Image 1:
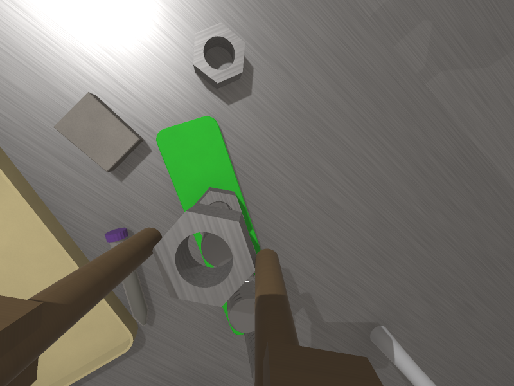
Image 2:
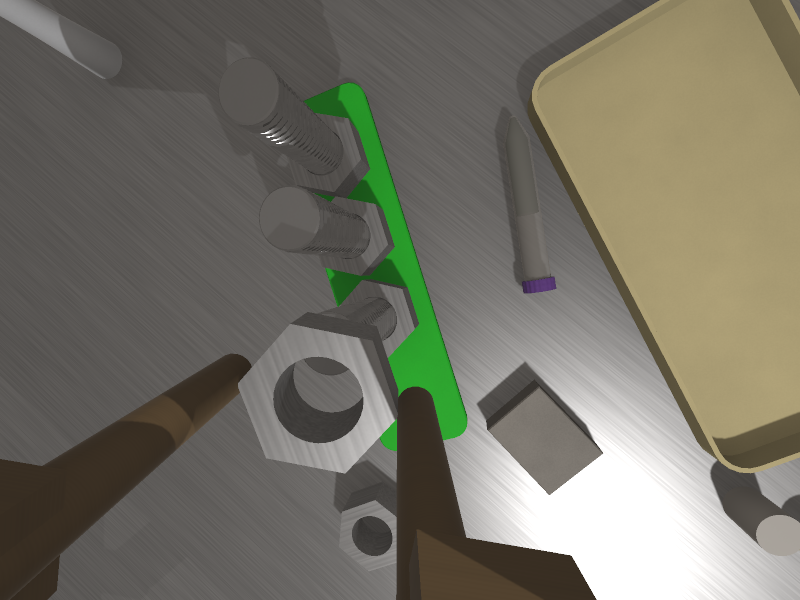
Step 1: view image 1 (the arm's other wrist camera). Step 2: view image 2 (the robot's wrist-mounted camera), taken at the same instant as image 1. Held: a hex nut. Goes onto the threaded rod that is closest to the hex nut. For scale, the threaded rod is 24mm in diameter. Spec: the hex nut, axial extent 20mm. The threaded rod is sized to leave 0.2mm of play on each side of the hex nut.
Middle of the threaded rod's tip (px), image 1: (222, 248)
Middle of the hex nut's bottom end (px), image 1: (212, 244)
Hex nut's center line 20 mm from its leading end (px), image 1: (204, 259)
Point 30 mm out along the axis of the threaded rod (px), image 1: (225, 275)
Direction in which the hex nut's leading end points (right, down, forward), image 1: [-0.01, -0.13, 0.99]
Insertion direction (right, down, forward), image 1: [-0.18, -0.17, 0.97]
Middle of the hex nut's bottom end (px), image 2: (331, 376)
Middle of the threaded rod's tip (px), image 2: (328, 344)
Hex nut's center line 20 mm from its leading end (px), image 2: (318, 400)
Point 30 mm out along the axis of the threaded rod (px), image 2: (291, 364)
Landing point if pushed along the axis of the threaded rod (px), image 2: (343, 366)
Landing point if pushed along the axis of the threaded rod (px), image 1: (212, 235)
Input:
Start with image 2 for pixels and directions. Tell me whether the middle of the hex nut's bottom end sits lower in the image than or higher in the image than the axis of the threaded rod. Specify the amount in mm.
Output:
Lower, 8 mm
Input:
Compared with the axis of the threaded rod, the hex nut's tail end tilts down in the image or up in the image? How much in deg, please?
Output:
Down, 3 degrees
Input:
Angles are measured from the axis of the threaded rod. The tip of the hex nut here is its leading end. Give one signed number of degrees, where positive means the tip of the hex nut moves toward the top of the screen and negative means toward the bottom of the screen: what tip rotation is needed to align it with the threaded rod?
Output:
-3
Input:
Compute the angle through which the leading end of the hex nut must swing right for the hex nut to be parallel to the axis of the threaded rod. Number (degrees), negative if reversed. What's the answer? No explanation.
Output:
+10
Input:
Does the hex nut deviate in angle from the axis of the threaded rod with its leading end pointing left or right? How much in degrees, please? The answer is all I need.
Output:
Left, 10 degrees
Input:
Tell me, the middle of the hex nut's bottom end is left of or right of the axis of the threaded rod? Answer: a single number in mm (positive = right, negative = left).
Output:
+5
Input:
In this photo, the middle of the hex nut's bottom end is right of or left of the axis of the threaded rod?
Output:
Right
